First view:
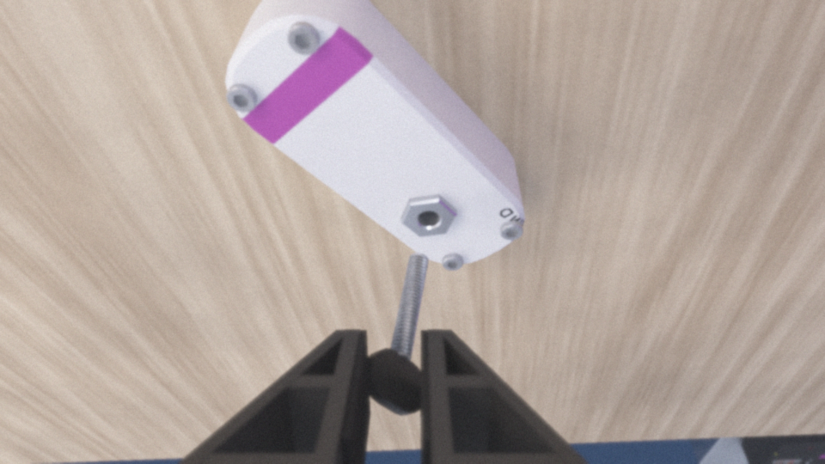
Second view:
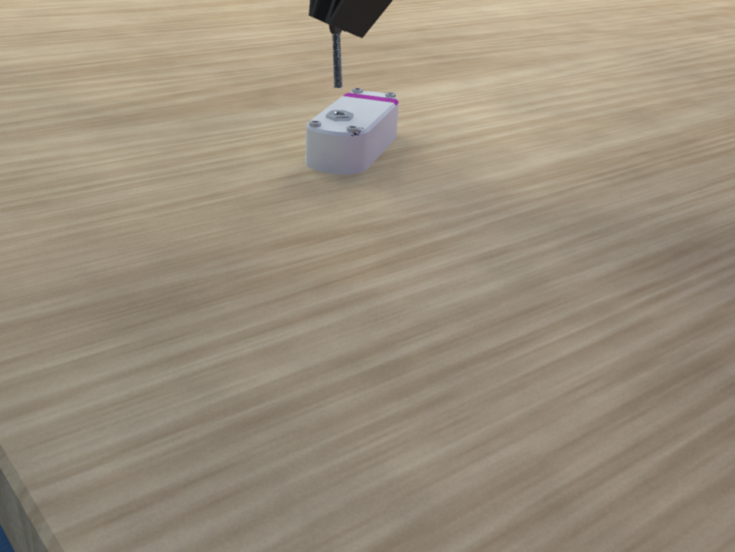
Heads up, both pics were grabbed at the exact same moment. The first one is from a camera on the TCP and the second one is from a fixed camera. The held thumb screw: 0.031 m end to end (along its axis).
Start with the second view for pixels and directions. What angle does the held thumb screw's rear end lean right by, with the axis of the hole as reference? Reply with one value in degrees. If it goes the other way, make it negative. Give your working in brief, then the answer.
Tip at [338, 87]
20 mm back along its center line: [336, 39]
If it were straight, that would be at [339, 40]
The difference has a component of 3.6 px left
At about 2.39 px/mm, that's 3.6 / 2.39 = 1.5 mm
Its rear end leans asin(1.5 / 20) = 4° that way, so its tip points right
So: -4

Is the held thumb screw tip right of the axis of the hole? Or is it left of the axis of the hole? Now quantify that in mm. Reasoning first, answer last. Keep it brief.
Tip at [338, 87], hole at [339, 113]
Gap along the axis ≈ 10.6 mm
Pushed straight in, it lands at [337, 112]
Its miss has a component of 2.5 px left
Scale that way ≈ 2.32 px/mm
Offset = 2.5 / 2.32 = 1.1 mm
So: left, 1.1 mm

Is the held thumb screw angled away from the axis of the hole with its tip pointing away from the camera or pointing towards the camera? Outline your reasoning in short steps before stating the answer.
If it were straight, the held thumb screw would be seen about 75° from end-on
It's seen about 83° from end-on
Its rear end leans 83 - 75 = 8° away from the camera, so its tip points towards the camera
So: towards

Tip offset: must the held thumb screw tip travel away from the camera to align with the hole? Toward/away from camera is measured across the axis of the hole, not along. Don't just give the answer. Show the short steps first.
The second view: tip at [338, 87], hole at [339, 113]
The first view: tip at [419, 258], hole at [428, 220]
Let g be the gap along the axis, d the offset away from the second view's camera, and s the offset to the right in the second view
s ≈ -1.1 mm
In the second view it looks 10.7 mm out along the axis: 0.96 g + 0.28 d = 10.7
In the first view it looks -2.1 mm across the axis (right is positive): -0.84 d + 0.54 s = -2.1
Solving: g = 10.6 mm, d = 1.8 mm
So: no
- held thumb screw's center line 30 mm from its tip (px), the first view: [391, 401]
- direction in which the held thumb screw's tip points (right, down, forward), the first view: [0.15, -0.72, 0.68]
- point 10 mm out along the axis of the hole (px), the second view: [340, 90]
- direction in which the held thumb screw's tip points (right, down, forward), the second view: [0.03, 0.94, 0.34]
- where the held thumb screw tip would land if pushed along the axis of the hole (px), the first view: [418, 220]

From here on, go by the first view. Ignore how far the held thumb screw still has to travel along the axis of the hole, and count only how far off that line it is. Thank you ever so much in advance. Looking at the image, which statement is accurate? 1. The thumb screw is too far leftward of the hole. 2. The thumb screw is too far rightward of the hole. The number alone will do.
1
